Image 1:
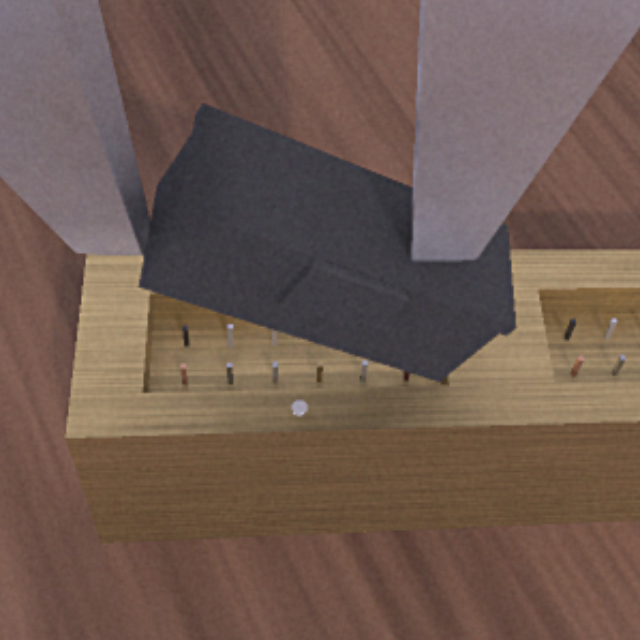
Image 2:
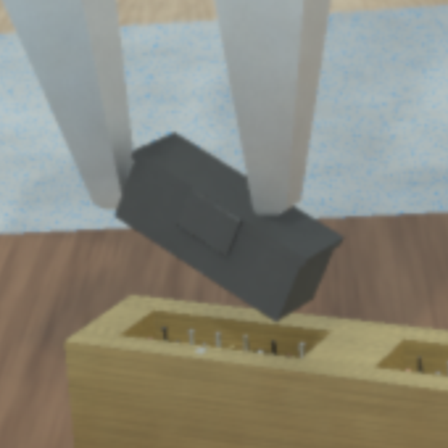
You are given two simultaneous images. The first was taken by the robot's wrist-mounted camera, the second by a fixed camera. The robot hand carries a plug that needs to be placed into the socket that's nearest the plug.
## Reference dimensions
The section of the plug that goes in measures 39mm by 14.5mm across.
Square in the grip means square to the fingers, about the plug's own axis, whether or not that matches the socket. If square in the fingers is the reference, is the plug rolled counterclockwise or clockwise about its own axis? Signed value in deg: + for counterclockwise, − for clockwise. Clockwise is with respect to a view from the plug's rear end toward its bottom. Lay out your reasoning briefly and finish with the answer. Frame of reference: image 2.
Across its bottom, its midline runs from [133, 207] to [294, 312]
Square in the fingers, that would run from [134, 207] to [294, 312]
So it's rolled about 1° counterclockwise
So: 1

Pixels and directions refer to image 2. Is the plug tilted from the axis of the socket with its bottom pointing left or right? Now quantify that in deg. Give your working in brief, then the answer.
Bottom at [212, 258]
10 mm back along its center line: [229, 216]
If it were straight, that would be at [208, 209]
The difference has a component of 20.0 px right
At about 5.21 px/mm, that's 20.0 / 5.21 = 3.8 mm
Its rear end leans asin(3.8 / 10) = 22° that way, so its bottom points left
So: Left, 22°

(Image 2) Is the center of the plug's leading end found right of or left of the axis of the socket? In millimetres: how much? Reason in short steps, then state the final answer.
Bottom at [212, 258], socket at [224, 333]
Gap along the axis ≈ 16.3 mm
Pushed straight in, it lands at [218, 338]
Its miss has a component of 6.5 px left
Scale that way ≈ 5.12 px/mm
Offset = 6.5 / 5.12 = 1.3 mm
So: Left, 1.3 mm

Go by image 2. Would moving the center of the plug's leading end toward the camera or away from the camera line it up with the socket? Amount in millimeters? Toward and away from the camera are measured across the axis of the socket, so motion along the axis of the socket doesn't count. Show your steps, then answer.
Image 2: bottom at [212, 258], socket at [224, 333]
Image 1: bottom at [300, 288], socket at [297, 338]
Let g be the gap along the axis, d the offset away from image 2's camera, and s the offset to the right in image 2
s ≈ -1.3 mm
In image 2 it looks 14.4 mm out along the axis: 0.94 g + 0.35 d = 14.4
In image 1 it looks 6.1 mm out along the axis: 0.51 g + 0.74 d + 0.44 s = 6.1
Solving: g = 16.1 mm, d = -2.1 mm
So: Away, 2.1 mm

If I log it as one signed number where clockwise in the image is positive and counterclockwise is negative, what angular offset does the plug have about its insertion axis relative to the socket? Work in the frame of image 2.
5°

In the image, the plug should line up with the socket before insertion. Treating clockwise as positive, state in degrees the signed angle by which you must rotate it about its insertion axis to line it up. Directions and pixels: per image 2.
-5°

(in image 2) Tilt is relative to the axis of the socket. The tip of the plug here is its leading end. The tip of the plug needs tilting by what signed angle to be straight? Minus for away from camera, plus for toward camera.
+13°

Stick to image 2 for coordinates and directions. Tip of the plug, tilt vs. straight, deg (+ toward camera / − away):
-13°

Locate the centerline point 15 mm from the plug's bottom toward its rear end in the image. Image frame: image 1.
[363, 221]

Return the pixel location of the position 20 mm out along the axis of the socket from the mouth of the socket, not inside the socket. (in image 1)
[301, 251]

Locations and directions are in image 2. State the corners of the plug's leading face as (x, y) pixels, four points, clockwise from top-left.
[113, 217], [153, 198], [312, 300], [276, 323]

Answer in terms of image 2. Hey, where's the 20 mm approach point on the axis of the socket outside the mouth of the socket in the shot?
[217, 236]

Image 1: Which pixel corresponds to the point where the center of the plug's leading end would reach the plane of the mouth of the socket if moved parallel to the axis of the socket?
[297, 356]

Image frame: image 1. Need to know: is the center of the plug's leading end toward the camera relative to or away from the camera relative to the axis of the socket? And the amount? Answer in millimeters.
Toward, 2.7 mm

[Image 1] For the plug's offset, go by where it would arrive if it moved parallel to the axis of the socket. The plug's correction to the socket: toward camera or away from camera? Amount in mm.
Away from camera, 2.7 mm.
